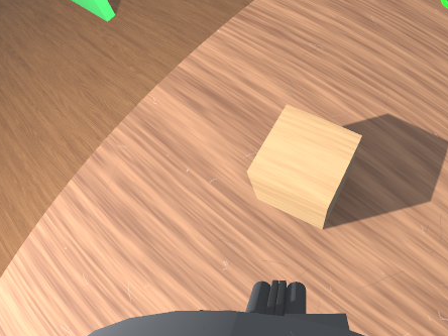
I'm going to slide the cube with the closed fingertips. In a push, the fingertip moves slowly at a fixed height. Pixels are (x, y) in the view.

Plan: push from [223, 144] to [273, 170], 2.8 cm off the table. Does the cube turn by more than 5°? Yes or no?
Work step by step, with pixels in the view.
In the view, it goes mostly right.
The center of mass is at [305, 169].
The push's line passes below the center of mass.
Pushing right, below the center of mass, turns it counterclockwise.
Answer: Yes
